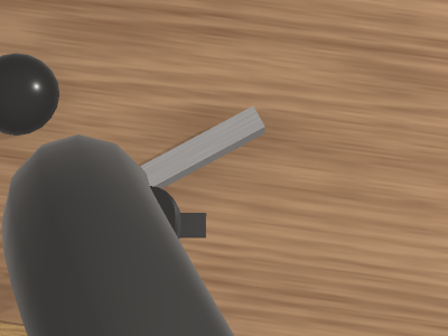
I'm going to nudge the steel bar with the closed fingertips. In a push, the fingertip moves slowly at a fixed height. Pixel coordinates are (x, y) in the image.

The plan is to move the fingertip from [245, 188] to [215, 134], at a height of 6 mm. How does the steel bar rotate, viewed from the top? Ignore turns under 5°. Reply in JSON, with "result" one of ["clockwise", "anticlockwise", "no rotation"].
{"result": "anticlockwise"}

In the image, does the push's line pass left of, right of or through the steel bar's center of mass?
Right of it

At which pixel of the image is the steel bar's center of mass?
[193, 154]
